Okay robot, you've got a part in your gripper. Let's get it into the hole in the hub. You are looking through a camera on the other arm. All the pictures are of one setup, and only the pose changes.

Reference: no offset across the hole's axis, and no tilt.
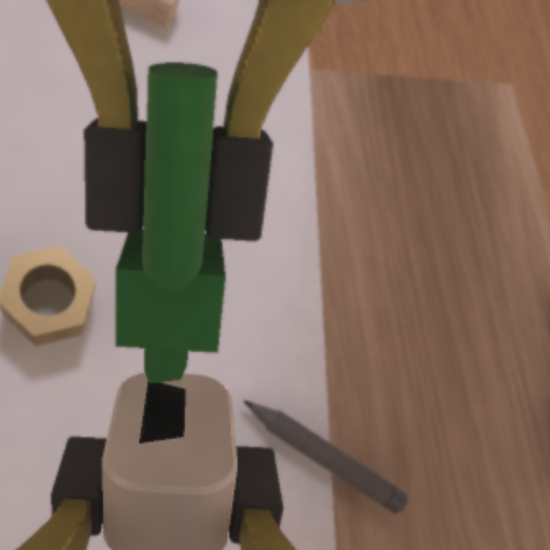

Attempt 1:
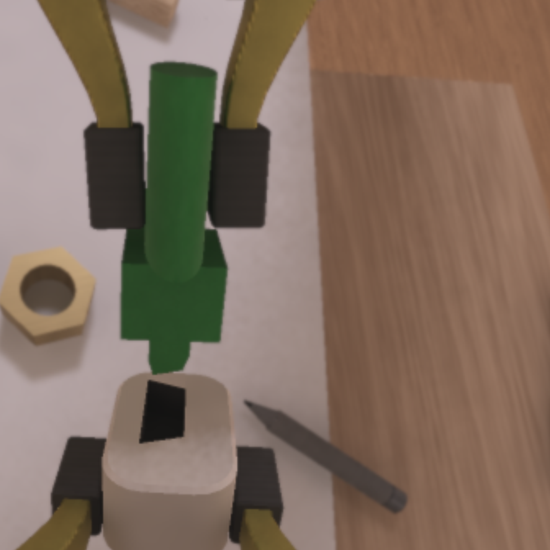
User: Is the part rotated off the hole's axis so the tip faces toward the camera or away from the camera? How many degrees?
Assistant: 0 degrees

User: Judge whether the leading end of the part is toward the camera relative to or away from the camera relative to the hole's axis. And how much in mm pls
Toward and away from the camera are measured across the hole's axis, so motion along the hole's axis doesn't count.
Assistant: away, 3.4 mm
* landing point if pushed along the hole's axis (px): [164, 400]

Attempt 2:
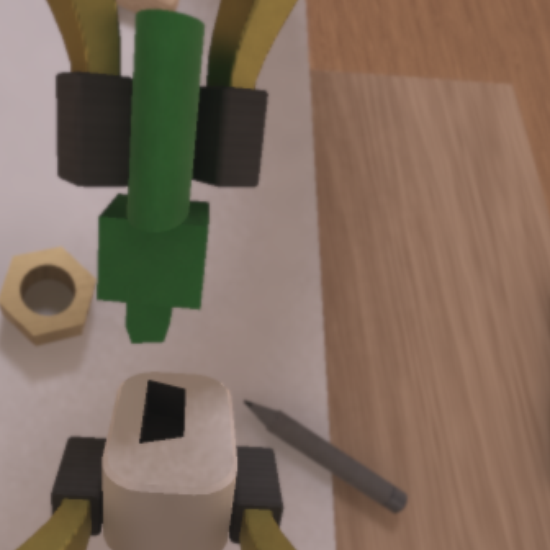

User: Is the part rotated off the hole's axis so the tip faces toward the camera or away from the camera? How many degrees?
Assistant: toward, 4 degrees

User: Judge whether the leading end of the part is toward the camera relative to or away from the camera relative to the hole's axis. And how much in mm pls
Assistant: away, 2.0 mm
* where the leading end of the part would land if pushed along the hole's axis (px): [148, 403]

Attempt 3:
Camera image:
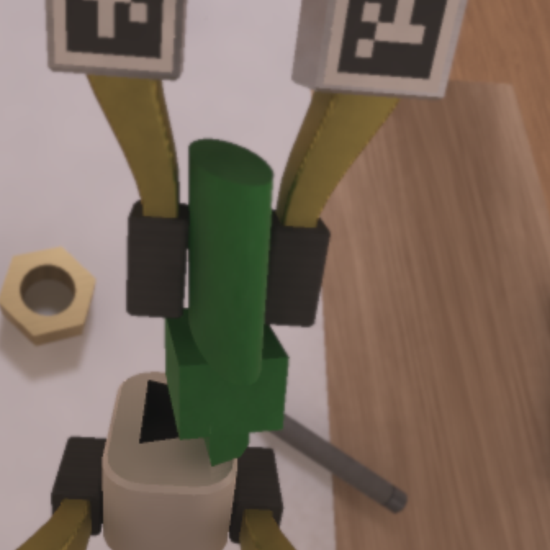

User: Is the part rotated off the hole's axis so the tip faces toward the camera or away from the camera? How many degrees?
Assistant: 0 degrees

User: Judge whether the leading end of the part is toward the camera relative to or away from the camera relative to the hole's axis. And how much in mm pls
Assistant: toward, 8.3 mm
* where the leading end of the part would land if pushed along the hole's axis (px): [218, 439]
